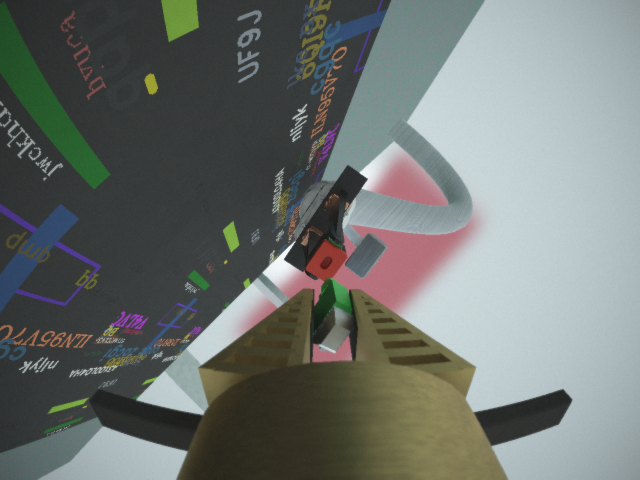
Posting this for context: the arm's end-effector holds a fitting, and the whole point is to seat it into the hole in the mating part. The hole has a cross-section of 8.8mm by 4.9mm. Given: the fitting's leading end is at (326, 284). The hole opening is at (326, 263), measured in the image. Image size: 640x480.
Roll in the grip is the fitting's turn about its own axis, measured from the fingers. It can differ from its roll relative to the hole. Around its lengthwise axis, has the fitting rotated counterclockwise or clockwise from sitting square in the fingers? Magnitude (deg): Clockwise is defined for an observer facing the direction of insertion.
clockwise, 30 degrees
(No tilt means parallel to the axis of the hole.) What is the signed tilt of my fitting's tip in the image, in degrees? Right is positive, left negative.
-3°
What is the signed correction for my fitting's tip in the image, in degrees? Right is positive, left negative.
3°
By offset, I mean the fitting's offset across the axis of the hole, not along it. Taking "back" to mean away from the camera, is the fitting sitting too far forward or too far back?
too far back
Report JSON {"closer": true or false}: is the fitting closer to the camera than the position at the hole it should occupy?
{"closer": false}
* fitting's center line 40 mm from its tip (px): (333, 325)
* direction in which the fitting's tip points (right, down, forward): [-0.07, -0.22, 0.97]
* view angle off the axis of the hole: 19 degrees
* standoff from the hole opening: 27.3 mm
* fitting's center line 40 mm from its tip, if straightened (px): (327, 326)
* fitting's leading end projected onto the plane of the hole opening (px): (326, 265)
